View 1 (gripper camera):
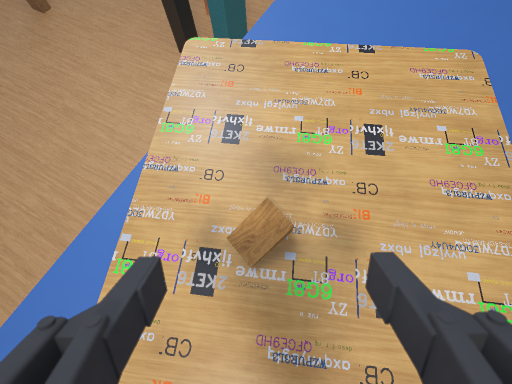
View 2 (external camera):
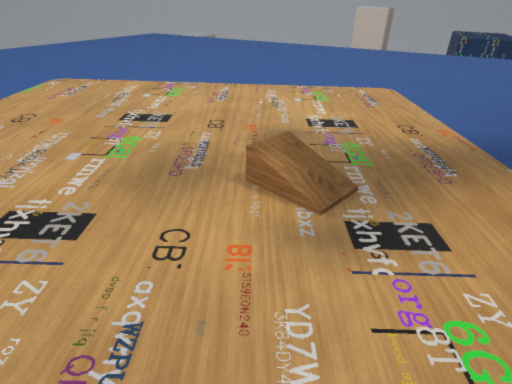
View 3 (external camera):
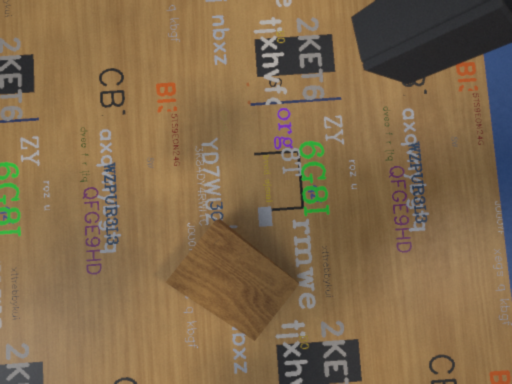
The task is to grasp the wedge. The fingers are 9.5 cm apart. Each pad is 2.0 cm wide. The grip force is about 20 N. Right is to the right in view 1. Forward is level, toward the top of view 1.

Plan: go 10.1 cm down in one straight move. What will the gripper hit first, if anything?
Nothing
